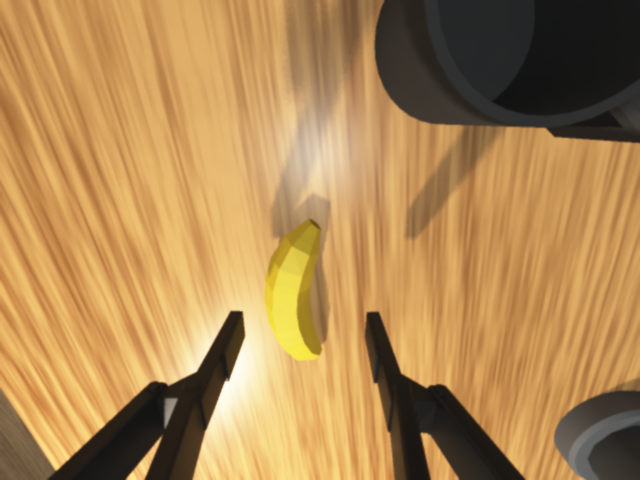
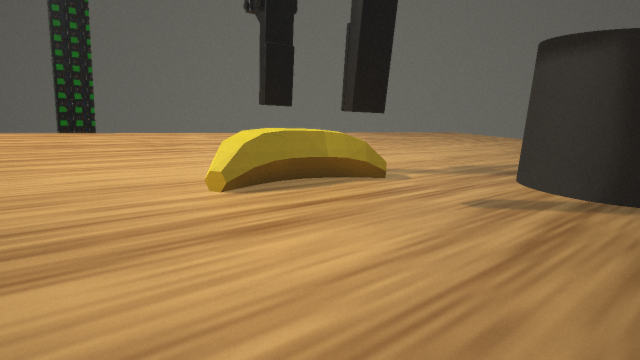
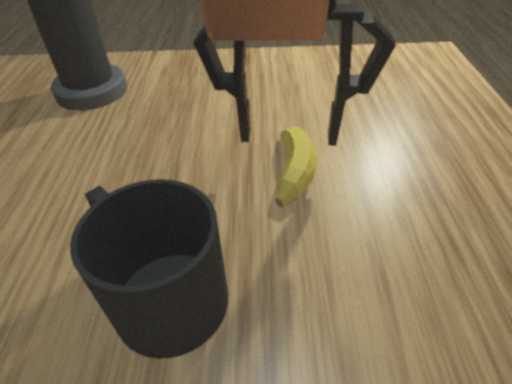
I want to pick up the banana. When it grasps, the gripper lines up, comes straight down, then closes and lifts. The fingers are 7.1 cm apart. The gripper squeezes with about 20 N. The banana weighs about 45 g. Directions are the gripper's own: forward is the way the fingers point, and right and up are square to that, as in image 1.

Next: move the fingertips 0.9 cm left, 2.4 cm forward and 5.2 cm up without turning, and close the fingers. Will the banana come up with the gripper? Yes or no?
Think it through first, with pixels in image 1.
Open fingertips: [231, 225] and [350, 226]
Their height above the table: 1.3 cm
Way in: clear.
The fingers overlap it by 0.5 cm from their tips.
They meet a corner or a slope.
That's too steep for friction to hold.
Answer: No
